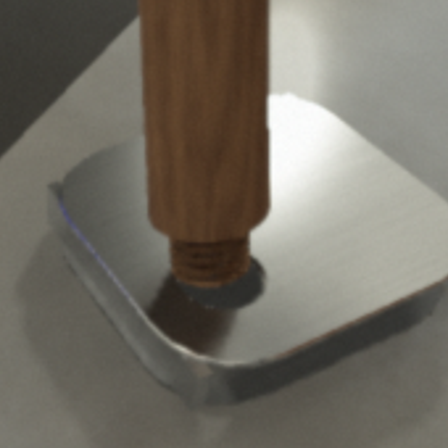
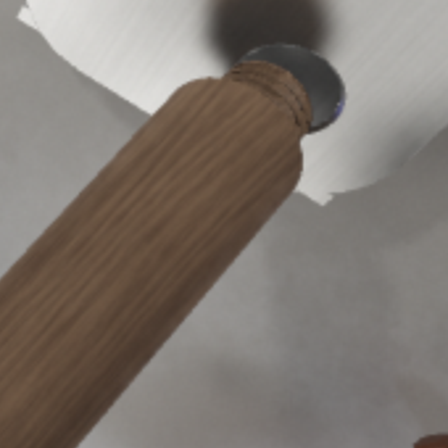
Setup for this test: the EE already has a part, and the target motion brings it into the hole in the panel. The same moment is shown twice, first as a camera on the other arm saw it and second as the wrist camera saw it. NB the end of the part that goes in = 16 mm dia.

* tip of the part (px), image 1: (209,264)
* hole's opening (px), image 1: (221,276)
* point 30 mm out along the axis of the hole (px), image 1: (251,158)
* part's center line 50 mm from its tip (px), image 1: (202,11)
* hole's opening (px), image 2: (286,91)
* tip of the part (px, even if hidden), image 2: (265,102)
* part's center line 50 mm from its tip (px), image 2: (101,287)
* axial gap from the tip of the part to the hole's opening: 3 mm
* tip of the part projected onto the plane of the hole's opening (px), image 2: (268,93)
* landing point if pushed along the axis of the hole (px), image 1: (207,273)
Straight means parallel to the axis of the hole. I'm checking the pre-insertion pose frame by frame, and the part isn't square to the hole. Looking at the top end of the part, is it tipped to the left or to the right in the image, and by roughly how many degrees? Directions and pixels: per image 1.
To the left, about 11.2°
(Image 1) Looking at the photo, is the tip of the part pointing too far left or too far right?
It's pointing too far right.
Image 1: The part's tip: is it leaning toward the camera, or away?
toward
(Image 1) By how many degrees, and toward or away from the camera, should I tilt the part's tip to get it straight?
7.8 degrees, away from the camera.
